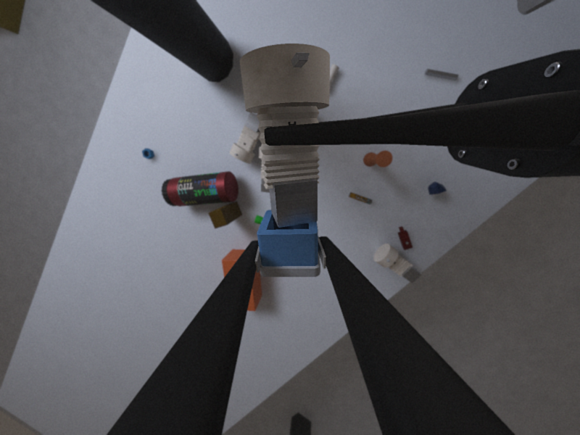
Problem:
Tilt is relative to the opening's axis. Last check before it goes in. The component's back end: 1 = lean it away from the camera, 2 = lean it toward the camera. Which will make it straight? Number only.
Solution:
2

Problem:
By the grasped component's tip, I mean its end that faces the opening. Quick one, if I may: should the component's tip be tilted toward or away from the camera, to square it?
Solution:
Away

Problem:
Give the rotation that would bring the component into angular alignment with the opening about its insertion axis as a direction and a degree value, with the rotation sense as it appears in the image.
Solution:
clockwise 17 deg

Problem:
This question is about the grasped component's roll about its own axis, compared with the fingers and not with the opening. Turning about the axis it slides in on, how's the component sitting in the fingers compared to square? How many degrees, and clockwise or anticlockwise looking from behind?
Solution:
17 degrees anticlockwise

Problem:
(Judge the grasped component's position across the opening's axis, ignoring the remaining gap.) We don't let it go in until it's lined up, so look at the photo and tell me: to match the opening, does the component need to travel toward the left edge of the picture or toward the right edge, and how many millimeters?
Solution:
Toward the left edge, 2.9 mm
